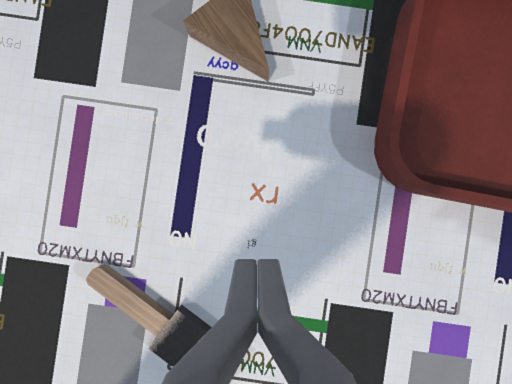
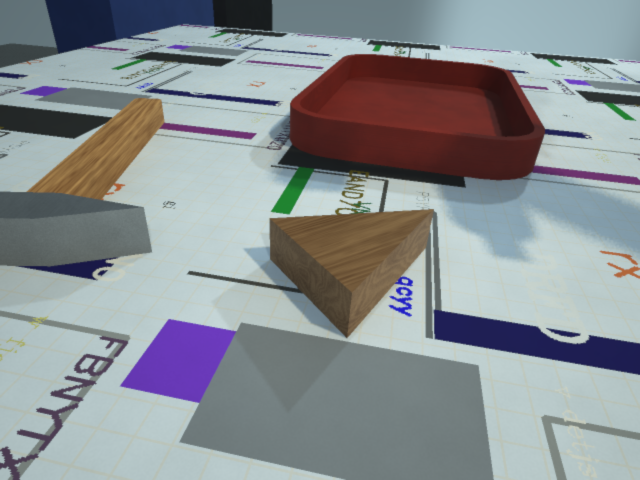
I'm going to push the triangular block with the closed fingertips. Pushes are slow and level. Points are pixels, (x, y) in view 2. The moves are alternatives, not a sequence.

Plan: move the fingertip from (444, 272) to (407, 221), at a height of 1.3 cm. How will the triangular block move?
It slides, and turns counterclockwise by about 20° (seen from above).

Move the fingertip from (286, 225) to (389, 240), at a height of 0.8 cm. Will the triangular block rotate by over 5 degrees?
Yes

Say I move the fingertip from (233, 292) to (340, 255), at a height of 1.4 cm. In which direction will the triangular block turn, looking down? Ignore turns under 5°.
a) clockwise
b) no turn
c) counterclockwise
b
